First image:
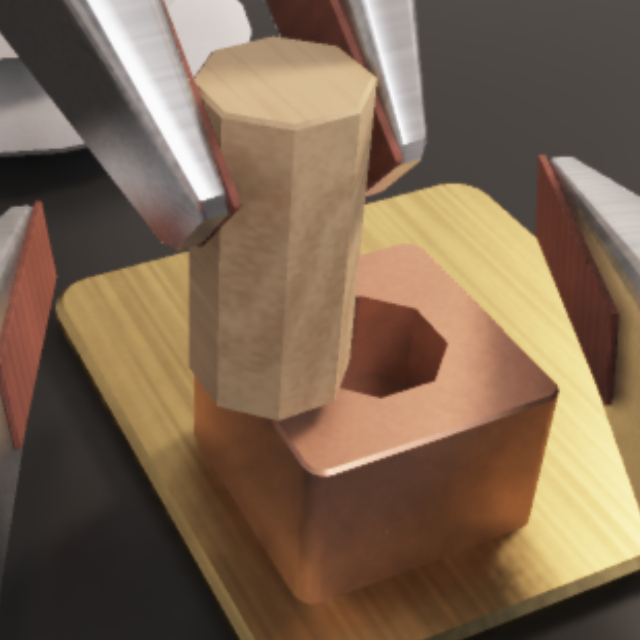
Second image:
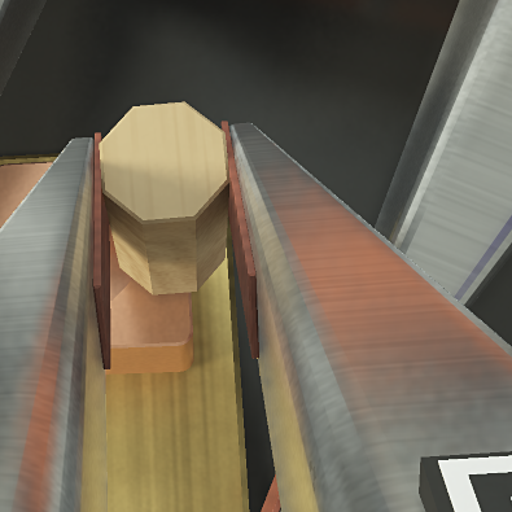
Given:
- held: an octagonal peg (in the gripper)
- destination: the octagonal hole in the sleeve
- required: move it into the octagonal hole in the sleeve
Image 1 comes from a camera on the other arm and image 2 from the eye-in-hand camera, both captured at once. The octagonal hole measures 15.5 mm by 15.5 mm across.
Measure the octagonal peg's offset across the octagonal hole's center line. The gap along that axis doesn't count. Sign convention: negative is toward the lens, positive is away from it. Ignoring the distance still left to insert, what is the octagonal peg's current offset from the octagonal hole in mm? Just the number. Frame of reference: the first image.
-6

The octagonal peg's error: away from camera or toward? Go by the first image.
Toward the camera.

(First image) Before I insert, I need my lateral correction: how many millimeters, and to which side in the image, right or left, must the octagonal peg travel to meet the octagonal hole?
10 mm, right

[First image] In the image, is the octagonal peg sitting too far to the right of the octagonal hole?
No
